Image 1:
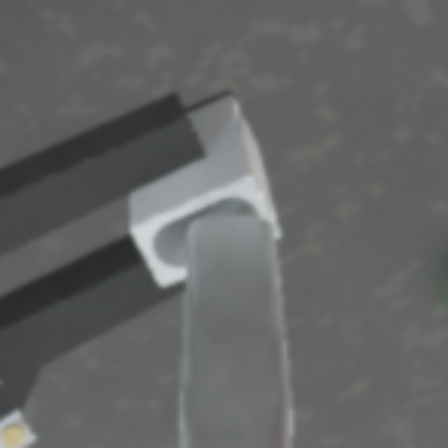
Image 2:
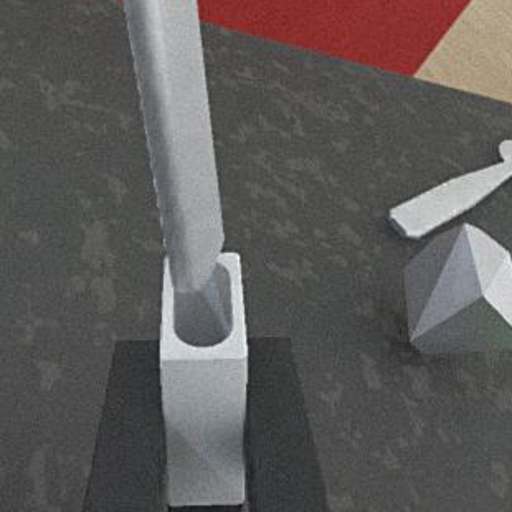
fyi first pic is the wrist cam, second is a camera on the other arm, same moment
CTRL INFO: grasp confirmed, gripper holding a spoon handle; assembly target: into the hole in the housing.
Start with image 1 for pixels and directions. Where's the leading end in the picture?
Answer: [231, 222]

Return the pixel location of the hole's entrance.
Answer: [206, 232]

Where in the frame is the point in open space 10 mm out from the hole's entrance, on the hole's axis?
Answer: [210, 261]

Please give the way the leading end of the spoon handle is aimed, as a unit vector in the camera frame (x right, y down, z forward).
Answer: [-0.01, -0.35, 0.94]

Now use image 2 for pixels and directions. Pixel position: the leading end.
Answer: [200, 276]

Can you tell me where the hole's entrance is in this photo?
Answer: [202, 300]

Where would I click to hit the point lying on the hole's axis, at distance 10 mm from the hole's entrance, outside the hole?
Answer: [202, 253]

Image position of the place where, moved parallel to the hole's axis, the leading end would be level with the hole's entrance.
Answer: [200, 278]

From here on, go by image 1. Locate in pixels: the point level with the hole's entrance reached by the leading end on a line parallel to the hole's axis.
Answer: [231, 220]

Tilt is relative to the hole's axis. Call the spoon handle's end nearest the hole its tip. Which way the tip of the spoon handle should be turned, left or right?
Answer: It should be turned to the left.

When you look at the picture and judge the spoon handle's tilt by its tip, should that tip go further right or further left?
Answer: The tip should go further left.

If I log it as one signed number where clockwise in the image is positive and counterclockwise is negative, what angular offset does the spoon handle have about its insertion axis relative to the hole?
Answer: 24°

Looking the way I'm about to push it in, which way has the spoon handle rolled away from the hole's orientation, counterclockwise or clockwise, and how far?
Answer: Clockwise, 24°.

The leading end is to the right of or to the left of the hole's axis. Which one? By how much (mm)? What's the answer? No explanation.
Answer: 4.7 mm right

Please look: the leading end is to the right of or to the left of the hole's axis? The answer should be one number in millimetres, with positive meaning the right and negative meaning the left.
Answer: 4.7

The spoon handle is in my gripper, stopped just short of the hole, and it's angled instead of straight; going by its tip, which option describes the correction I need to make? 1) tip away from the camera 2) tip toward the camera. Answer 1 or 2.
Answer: 2

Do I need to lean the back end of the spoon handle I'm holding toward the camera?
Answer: No.

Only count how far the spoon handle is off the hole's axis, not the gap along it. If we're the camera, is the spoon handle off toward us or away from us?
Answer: toward us

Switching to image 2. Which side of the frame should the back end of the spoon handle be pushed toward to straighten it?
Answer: Right
